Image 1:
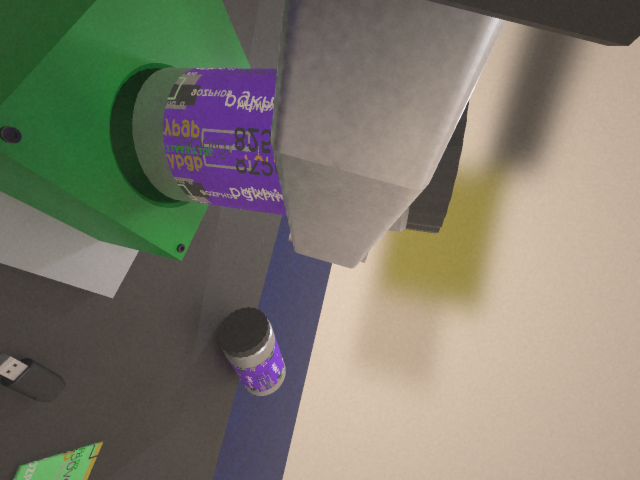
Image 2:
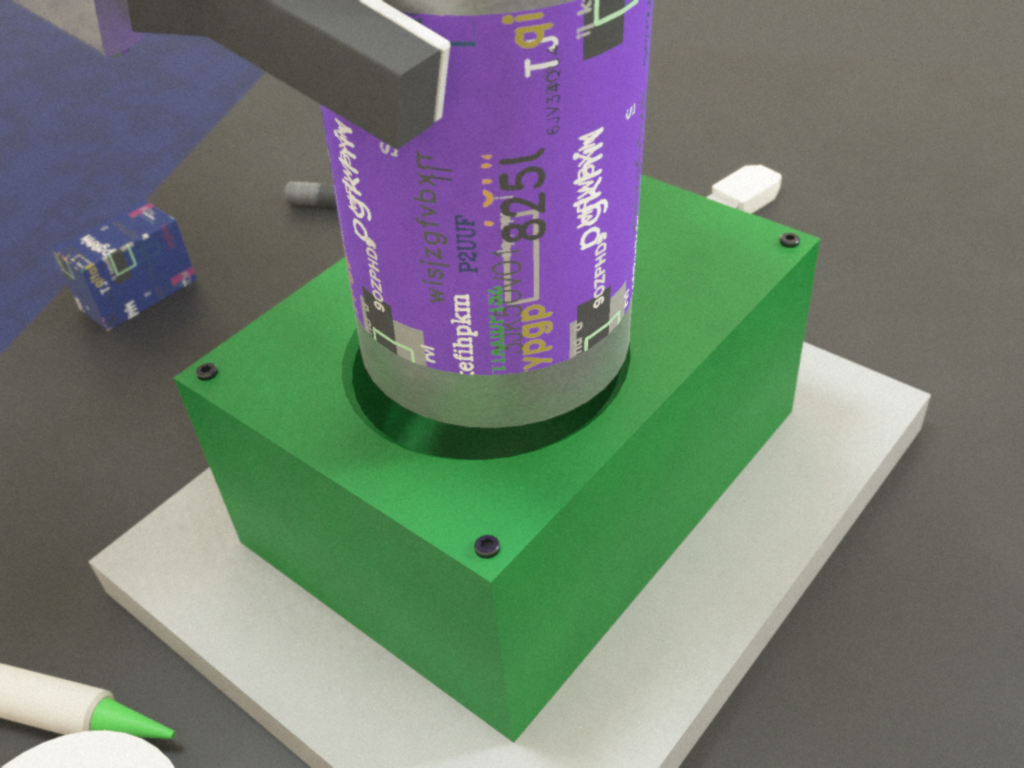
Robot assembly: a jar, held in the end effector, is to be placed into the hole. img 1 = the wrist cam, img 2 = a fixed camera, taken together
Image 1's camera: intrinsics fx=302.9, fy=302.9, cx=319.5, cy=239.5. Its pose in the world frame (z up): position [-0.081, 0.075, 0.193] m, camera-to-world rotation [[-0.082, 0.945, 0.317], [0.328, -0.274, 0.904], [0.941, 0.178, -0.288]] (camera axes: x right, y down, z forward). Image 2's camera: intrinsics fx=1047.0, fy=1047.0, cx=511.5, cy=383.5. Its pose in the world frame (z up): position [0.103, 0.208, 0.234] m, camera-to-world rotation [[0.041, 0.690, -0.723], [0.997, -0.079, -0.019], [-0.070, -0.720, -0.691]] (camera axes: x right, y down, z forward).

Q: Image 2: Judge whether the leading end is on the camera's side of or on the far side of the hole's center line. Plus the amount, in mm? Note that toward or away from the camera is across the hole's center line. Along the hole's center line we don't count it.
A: Far side, 1.4 mm
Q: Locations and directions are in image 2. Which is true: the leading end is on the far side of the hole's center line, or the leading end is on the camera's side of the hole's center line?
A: Far side
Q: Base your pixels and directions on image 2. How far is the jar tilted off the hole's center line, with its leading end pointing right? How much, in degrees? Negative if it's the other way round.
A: -2.7
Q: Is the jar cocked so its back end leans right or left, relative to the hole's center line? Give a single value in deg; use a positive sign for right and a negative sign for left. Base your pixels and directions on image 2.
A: 2.7
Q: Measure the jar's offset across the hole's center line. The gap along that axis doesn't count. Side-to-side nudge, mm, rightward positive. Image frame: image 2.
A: -2.6 mm
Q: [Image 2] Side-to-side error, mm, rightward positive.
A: 2.6 mm
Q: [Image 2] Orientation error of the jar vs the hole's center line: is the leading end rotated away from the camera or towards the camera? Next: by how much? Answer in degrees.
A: Towards, 0.6°
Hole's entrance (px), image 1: (174, 140)
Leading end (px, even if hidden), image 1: (182, 138)
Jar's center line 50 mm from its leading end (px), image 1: (276, 146)
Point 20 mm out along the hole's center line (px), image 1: (208, 144)
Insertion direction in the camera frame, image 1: [-0.94, -0.18, 0.29]
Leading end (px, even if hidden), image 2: (495, 339)
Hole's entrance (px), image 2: (485, 353)
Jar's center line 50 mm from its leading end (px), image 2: (485, 142)
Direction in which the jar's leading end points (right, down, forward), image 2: [0.02, 0.73, 0.68]
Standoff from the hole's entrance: 2.7 mm
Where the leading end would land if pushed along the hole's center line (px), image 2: (496, 347)
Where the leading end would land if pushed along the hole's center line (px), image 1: (177, 137)
